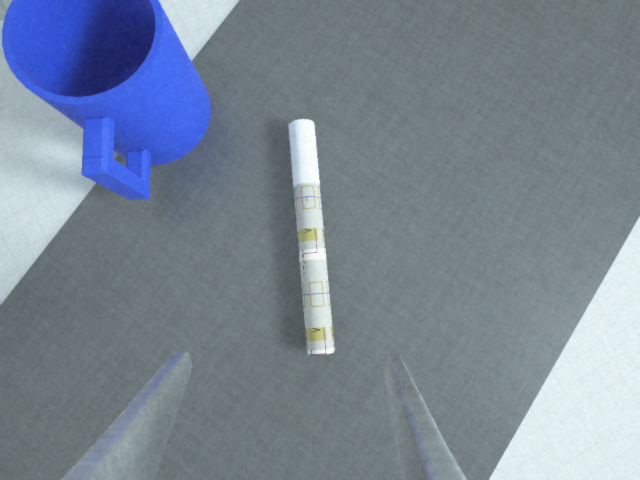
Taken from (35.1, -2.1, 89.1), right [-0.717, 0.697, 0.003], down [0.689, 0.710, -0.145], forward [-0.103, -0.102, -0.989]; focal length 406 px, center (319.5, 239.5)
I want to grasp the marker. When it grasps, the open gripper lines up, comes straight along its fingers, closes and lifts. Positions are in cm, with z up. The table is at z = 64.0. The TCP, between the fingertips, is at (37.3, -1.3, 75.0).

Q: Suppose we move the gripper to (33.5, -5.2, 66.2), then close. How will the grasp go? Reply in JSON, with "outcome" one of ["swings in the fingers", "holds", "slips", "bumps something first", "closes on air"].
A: {"outcome": "closes on air"}
